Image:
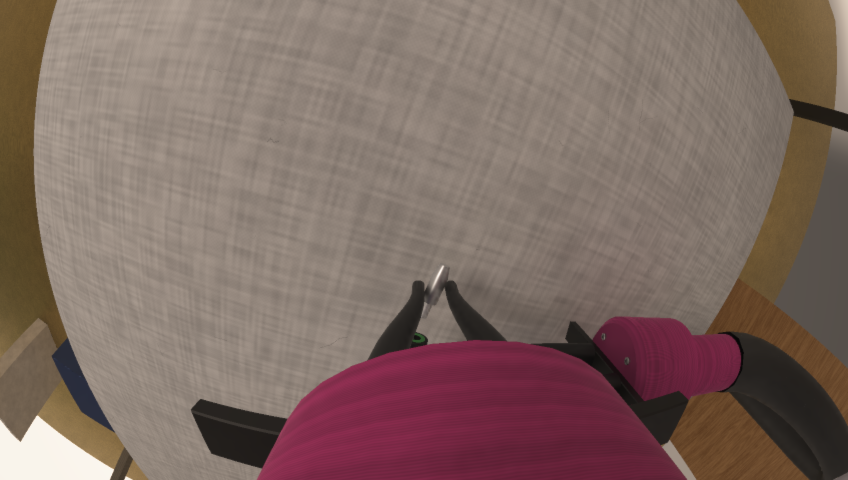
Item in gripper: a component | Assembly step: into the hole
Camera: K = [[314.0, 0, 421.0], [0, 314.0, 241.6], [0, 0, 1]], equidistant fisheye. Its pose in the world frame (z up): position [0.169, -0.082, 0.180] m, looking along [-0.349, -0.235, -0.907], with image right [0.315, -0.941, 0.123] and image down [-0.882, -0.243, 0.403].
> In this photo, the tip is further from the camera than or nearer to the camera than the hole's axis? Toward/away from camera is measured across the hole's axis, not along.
Further

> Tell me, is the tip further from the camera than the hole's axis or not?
Yes

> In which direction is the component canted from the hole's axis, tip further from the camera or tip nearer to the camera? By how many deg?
Nearer, 1°

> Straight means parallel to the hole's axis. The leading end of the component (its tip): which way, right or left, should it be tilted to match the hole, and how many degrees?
Right, 11°

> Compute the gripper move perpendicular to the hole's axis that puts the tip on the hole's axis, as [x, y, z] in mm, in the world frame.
[1.5, 3.7, 9.2]

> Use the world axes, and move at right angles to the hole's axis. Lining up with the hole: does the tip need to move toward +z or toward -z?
+z

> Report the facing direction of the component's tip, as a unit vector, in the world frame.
[-0.98, 0.10, 0.17]
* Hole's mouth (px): [415, 337]
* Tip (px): [421, 317]
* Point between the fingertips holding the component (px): [434, 285]
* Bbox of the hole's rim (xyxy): [410, 334, 420, 340]
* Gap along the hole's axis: 9.0 mm
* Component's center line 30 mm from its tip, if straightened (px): [432, 269]
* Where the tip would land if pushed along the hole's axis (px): [418, 330]
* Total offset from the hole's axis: 10.0 mm
